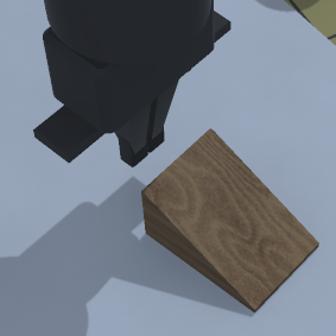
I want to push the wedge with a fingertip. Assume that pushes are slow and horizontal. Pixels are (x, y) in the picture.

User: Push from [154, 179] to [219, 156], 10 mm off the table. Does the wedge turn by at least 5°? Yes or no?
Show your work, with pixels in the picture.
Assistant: In the picture, it goes mostly right.
The center of mass is at [216, 215].
The push's line passes above the center of mass.
Pushing right, above the center of mass, turns it clockwise.
Answer: Yes
